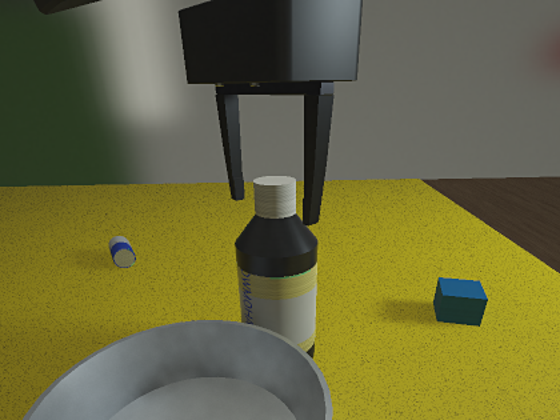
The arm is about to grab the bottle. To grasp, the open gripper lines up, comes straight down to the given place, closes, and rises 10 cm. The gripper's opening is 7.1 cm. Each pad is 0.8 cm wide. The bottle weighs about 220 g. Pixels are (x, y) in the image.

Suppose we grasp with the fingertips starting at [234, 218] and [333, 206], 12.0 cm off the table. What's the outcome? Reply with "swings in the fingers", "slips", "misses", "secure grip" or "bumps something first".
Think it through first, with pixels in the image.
Way in: clear.
The fingers overlap it by 2.0 cm from their tips.
Width at the pads: 2.7 cm
Once gripped, the pads press on it about 5° from head-on.
Weight: about 220 g
Center of mass: [277, 290], 0.6 cm horizontally from the middle of where it's gripped
The pads can hold that.
Answer: secure grip
